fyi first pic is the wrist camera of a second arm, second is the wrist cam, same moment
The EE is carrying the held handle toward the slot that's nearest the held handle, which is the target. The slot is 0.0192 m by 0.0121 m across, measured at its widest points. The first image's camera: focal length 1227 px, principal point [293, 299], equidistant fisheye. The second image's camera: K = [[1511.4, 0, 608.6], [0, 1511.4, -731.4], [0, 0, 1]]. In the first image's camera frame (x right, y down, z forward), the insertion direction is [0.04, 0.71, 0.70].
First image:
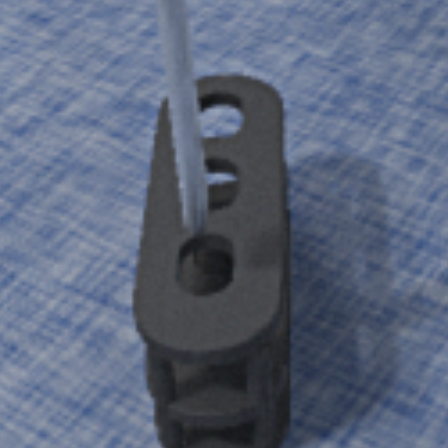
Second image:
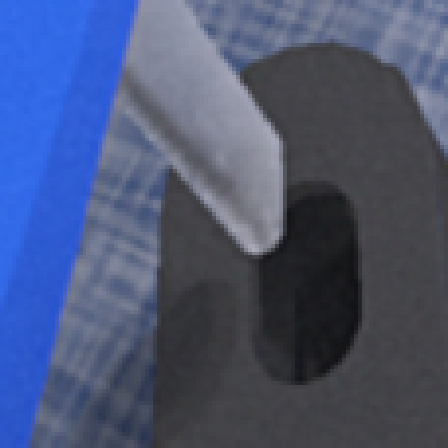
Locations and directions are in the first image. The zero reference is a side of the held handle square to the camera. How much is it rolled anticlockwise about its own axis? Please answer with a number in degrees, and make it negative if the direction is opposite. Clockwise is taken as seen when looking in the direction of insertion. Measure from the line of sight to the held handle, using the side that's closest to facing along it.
-8
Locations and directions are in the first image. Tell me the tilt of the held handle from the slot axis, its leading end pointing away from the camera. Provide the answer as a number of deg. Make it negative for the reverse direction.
0
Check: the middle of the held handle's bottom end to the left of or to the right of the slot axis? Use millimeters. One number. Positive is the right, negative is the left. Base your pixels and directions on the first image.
-0.4
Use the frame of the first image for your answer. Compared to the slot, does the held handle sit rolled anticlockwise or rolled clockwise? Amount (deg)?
0°
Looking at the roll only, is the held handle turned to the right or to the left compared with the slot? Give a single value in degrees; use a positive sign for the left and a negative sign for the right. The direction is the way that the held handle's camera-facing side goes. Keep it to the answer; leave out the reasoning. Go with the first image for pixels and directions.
0
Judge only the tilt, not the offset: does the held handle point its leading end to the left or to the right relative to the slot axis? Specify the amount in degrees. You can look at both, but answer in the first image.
0°
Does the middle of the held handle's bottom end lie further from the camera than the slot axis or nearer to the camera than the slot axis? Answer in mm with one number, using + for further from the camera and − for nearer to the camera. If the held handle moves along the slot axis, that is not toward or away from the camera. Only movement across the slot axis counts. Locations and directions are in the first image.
-3.2
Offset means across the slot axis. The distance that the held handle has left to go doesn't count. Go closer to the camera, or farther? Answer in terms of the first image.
Farther.
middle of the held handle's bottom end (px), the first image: [198, 225]
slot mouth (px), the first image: [205, 263]
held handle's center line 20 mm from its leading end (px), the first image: [188, 145]
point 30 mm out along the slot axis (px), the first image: [191, 149]
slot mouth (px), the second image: [304, 278]
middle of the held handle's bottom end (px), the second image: [270, 203]
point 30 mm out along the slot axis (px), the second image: [225, 180]
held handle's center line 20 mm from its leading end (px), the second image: [215, 131]
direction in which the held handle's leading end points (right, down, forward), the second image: [0.12, 0.75, 0.65]
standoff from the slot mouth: 13.5 mm
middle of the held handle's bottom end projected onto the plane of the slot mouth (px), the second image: [303, 245]
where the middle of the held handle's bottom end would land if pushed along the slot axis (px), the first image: [205, 274]
